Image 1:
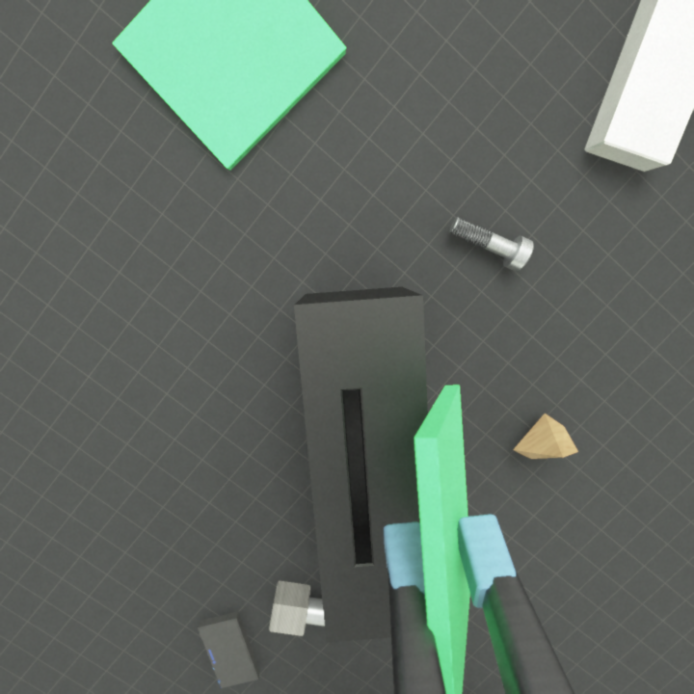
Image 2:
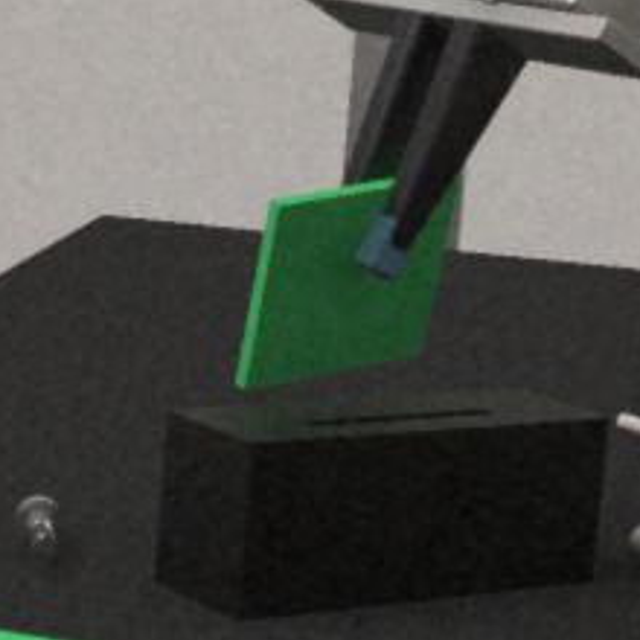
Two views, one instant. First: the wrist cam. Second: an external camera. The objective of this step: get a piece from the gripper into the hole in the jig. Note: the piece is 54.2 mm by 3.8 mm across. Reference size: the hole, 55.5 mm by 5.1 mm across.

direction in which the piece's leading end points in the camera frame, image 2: [-0.15, 0.86, 0.48]
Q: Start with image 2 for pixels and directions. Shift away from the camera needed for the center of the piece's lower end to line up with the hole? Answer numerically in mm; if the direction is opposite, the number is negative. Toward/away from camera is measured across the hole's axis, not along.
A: -21.5
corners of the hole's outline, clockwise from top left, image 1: [342, 391], [360, 389], [372, 564], [355, 565]
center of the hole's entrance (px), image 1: [358, 481]
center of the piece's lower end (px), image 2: [329, 368]
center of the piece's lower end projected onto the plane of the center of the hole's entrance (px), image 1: [453, 470]
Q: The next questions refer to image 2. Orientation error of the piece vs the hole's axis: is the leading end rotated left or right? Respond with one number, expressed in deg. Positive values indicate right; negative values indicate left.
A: -6.2
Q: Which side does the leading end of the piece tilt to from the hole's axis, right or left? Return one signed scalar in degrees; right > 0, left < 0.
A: -6.2
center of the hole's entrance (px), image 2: [400, 417]
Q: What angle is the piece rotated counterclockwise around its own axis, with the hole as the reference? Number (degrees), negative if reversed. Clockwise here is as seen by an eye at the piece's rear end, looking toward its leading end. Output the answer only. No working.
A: +1.6
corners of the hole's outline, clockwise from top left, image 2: [300, 421], [483, 408], [496, 413], [312, 425]
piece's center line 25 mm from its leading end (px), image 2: [347, 281]
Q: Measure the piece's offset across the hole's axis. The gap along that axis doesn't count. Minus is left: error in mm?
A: -18.1 mm
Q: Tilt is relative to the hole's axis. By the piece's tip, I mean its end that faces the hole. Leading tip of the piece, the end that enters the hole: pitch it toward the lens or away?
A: Toward the lens
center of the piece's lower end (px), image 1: [458, 480]
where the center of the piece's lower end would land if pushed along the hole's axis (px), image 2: [327, 393]
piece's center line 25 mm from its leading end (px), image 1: [450, 522]
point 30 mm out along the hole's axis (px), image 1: [363, 545]
